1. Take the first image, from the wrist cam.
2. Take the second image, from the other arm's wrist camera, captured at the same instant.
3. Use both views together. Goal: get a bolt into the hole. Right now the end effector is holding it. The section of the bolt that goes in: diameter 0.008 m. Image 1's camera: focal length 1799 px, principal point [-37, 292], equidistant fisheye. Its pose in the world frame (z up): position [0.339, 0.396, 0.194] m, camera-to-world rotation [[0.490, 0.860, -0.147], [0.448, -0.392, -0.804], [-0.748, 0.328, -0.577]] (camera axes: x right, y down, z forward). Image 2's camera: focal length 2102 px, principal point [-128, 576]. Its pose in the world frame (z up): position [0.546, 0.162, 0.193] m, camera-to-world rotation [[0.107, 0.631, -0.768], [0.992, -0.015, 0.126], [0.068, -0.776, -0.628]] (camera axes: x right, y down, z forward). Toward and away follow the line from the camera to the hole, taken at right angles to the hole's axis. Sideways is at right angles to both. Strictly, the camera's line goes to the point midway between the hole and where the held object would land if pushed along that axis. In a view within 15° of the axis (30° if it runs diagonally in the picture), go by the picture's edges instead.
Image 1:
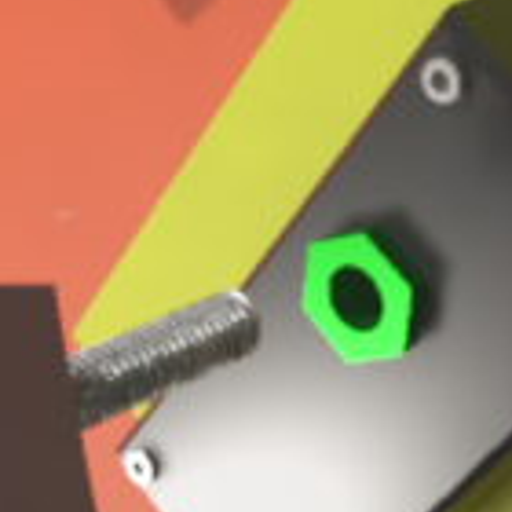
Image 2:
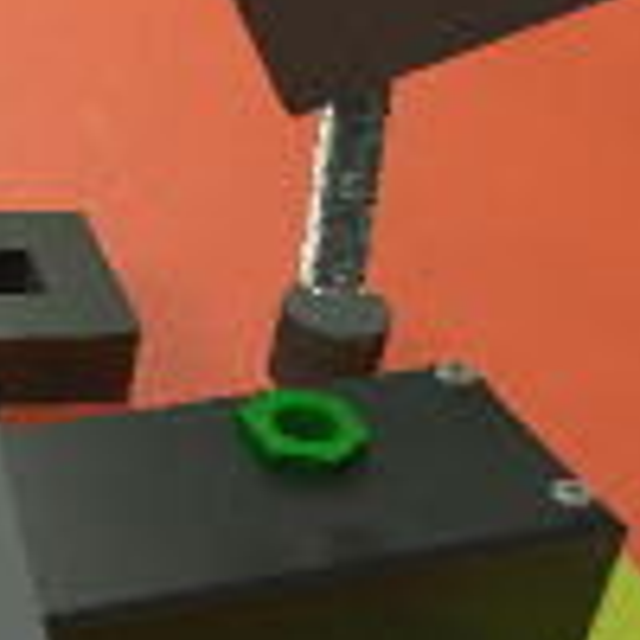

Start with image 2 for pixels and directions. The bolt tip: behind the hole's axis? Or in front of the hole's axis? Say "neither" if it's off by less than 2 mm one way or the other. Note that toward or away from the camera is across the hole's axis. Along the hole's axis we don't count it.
behind
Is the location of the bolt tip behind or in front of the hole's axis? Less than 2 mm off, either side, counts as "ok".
behind
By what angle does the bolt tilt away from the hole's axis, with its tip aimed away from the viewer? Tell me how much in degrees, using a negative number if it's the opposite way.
-1
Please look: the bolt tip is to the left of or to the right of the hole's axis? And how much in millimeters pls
0.8 mm left
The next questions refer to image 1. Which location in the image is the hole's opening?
[355, 299]
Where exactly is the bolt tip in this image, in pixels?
[238, 322]
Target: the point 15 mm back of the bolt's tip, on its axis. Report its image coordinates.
[135, 368]
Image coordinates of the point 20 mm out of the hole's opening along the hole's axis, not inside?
[244, 359]
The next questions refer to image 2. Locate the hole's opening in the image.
[304, 423]
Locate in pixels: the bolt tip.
[332, 282]
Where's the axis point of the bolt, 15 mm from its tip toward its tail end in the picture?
[347, 171]
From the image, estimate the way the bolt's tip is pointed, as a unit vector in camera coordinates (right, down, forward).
[0.01, 0.81, 0.59]
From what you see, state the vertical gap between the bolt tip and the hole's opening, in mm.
18.6
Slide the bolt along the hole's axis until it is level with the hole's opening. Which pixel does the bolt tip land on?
[302, 406]
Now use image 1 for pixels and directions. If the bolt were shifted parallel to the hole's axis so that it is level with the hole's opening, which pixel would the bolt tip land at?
[342, 268]
